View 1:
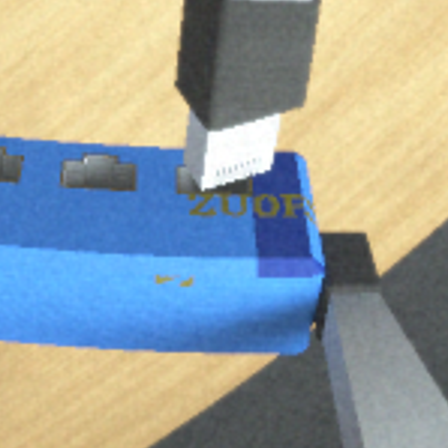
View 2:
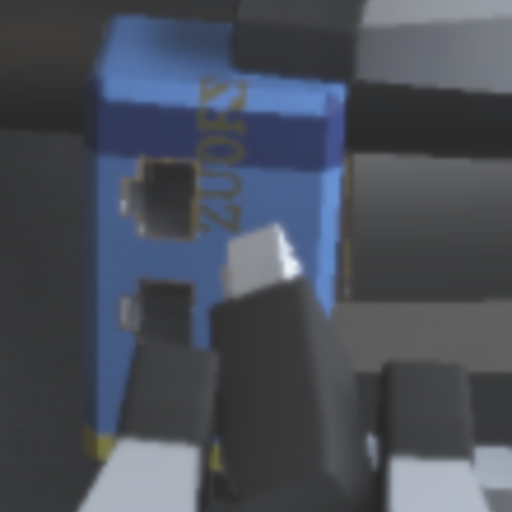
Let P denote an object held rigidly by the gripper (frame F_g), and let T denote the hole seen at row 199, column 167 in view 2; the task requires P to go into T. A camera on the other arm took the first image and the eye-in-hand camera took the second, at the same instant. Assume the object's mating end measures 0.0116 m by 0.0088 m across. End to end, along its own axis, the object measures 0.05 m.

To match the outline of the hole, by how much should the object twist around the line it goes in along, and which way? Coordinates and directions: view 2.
Clockwise, 25°.
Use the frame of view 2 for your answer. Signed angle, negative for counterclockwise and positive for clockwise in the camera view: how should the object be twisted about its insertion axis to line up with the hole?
25°
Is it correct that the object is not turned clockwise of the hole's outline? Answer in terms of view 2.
Yes
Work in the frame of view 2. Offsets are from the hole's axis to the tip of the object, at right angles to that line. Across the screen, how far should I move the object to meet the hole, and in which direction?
13.9 mm to the left
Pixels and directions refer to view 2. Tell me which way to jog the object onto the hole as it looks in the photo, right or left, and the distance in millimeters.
Left, 13.9 millimeters
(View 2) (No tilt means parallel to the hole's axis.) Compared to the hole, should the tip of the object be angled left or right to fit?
Right.
